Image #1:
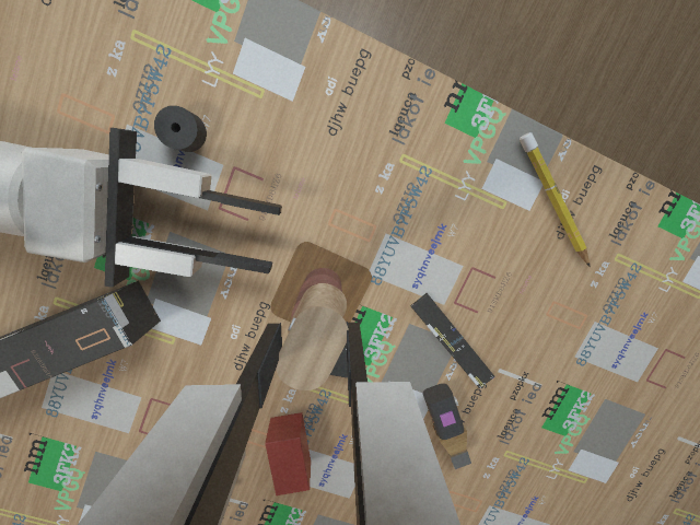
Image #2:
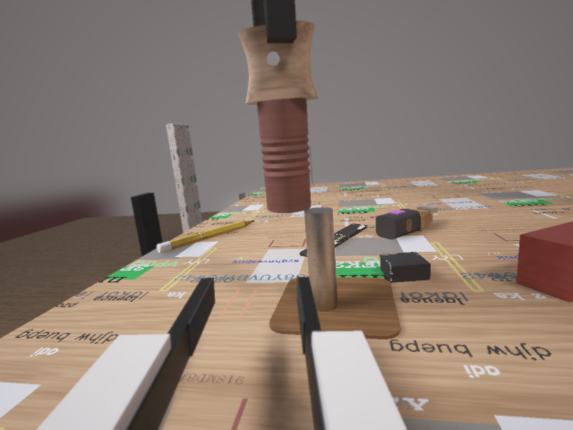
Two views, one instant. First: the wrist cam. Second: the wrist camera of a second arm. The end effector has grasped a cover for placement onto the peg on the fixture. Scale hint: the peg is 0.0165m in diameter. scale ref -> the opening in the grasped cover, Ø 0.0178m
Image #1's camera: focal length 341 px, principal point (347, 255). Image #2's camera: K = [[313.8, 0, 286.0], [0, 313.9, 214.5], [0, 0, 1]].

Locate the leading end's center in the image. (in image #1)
(322, 285)

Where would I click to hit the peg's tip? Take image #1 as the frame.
(316, 307)

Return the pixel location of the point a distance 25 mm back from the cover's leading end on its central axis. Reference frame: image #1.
(320, 297)

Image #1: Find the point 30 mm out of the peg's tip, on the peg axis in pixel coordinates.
(315, 324)

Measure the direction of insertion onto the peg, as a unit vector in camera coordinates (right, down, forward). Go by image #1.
[-0.07, -0.20, 0.98]

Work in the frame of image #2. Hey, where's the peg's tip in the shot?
(318, 210)

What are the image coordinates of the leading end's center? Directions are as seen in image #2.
(289, 207)

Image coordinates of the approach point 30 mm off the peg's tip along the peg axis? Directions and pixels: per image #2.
(315, 157)

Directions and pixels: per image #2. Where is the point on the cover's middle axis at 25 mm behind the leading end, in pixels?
(286, 163)

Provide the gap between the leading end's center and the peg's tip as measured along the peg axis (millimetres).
2.7

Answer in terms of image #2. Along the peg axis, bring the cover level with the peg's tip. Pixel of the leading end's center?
(289, 212)

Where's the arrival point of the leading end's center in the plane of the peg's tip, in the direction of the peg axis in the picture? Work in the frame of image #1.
(322, 284)

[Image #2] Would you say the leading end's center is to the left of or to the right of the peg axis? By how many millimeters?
16.6 mm left

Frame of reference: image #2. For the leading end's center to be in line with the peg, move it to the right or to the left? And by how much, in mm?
16.6 mm right

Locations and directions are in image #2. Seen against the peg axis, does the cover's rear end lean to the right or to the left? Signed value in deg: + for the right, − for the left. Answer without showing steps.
0.9

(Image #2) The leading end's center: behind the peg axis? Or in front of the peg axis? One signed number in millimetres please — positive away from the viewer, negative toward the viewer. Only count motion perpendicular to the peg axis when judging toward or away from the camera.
0.3

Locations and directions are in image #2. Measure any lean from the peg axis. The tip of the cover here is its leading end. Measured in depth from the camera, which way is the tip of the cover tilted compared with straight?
Away from the camera

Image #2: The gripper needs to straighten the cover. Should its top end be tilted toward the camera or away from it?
away
